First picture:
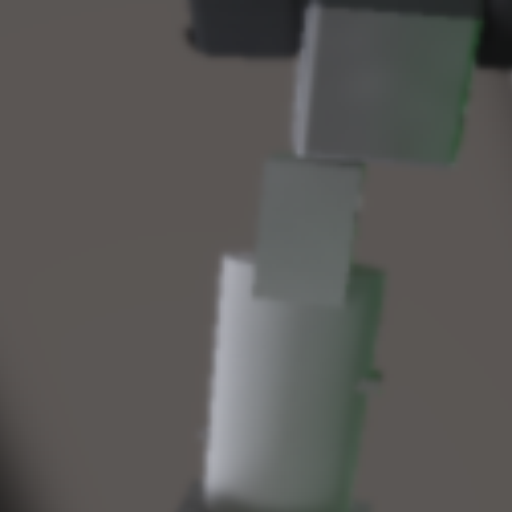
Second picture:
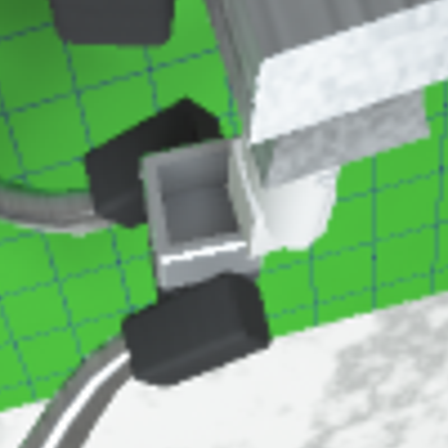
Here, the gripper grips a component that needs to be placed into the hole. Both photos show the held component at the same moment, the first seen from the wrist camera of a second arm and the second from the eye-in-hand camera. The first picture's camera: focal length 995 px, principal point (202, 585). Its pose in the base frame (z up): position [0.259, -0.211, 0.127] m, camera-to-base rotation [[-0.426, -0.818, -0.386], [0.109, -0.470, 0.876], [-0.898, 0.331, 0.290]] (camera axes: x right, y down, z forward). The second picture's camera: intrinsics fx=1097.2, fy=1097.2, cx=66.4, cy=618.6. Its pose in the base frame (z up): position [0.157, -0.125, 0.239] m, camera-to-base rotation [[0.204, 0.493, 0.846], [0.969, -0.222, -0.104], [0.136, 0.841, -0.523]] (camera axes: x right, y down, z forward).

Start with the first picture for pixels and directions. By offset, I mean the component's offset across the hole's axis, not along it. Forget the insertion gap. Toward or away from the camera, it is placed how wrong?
Too far away from the camera
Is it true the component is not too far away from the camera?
No
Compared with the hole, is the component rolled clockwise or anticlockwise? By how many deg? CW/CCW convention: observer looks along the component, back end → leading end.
anticlockwise, 7°
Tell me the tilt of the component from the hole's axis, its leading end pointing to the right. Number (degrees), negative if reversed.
0
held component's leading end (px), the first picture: (317, 159)
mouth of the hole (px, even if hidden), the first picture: (368, 155)
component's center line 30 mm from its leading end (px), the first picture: (283, 445)
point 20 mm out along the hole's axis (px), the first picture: (338, 370)
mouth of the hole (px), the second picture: (203, 196)
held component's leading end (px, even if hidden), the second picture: (274, 211)
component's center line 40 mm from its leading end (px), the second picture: (311, 33)
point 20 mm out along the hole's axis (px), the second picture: (206, 122)
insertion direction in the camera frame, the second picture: [0.11, 0.01, 0.99]
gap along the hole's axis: 1.4 mm
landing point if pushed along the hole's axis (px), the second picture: (273, 216)
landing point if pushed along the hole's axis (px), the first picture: (318, 143)
